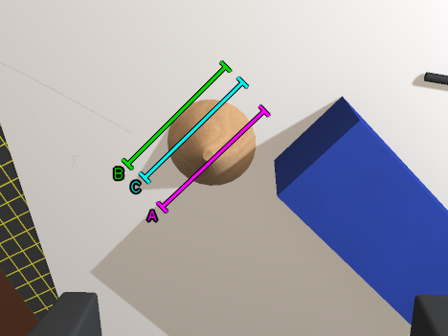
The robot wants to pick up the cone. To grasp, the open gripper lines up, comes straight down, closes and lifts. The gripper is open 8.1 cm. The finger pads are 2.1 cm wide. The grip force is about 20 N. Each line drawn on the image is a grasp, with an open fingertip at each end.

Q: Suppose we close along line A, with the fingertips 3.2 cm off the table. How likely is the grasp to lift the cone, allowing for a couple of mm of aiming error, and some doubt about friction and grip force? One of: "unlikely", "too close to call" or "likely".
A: unlikely
